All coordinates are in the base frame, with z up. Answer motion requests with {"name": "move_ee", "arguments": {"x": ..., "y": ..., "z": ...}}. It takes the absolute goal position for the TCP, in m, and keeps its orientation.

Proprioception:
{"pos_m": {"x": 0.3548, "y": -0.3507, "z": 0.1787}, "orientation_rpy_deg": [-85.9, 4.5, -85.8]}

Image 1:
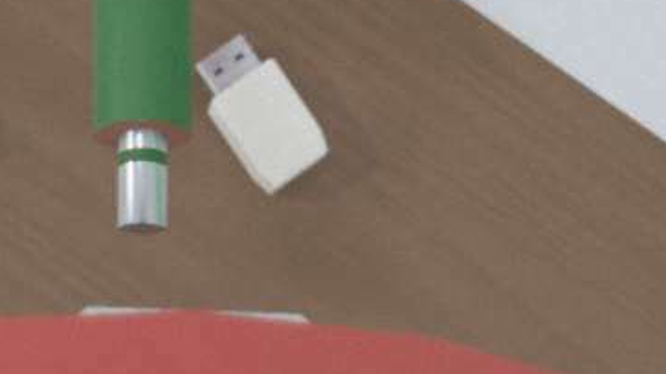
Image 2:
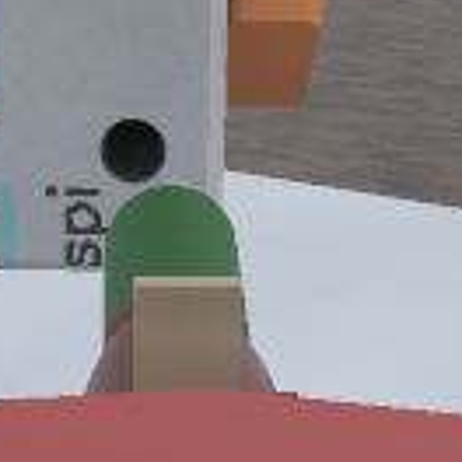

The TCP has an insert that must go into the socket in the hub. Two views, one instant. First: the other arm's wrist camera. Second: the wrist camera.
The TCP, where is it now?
{"x": 0.3548, "y": -0.3507, "z": 0.1787}
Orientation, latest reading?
[-85.9, 4.5, -85.8]
